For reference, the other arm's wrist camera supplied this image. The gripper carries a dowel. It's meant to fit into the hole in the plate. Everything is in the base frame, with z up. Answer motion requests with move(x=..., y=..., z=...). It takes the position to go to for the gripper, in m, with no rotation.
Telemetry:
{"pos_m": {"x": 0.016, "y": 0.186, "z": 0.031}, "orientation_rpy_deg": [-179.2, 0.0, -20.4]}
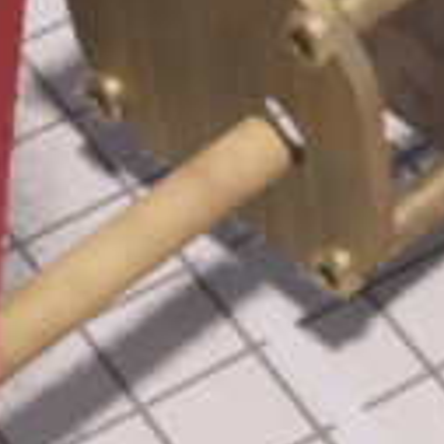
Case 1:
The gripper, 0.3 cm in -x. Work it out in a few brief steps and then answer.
Now at {"x": 0.016, "y": 0.186, "z": 0.031}
Move by {"x": -0.003, "y": 0.000, "z": 0.000}
x: 0.016 - 0.003 = 0.013
y: 0.186 + 0.000 = 0.186
z: 0.031 + 0.000 = 0.031
Answer: move(x=0.013, y=0.186, z=0.031)
